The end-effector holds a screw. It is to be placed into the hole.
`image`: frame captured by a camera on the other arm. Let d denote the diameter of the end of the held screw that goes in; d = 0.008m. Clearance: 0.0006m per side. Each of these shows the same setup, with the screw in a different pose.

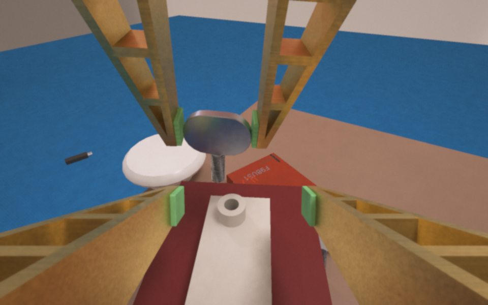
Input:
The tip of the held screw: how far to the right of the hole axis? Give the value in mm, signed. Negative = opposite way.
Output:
-7
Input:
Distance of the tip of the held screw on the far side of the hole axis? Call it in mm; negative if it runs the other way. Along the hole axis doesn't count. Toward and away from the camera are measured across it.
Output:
+8
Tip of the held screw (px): (218, 178)

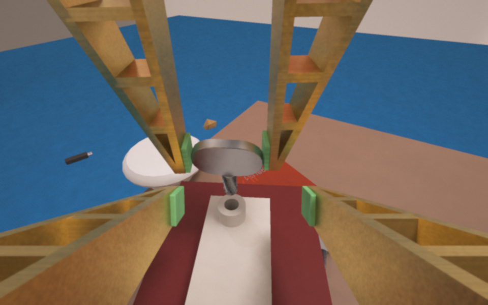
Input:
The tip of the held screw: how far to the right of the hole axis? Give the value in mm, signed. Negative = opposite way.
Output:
0
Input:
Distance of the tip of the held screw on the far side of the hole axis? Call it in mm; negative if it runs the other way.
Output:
+2
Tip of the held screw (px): (230, 189)

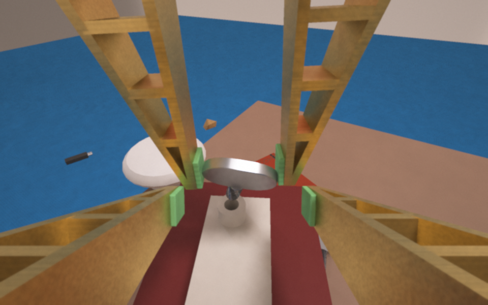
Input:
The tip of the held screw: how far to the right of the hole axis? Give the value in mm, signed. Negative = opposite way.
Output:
+1
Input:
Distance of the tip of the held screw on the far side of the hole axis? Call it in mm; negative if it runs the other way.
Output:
-1
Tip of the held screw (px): (232, 193)

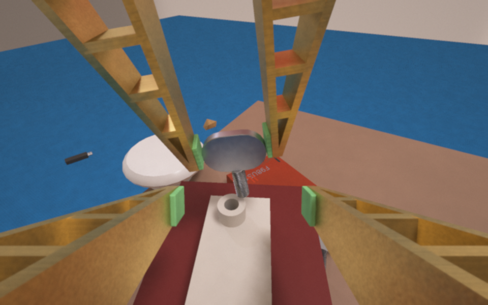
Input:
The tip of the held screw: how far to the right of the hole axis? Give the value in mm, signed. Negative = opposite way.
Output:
+7
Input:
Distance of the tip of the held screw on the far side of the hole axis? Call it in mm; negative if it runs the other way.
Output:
+5
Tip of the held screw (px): (242, 193)
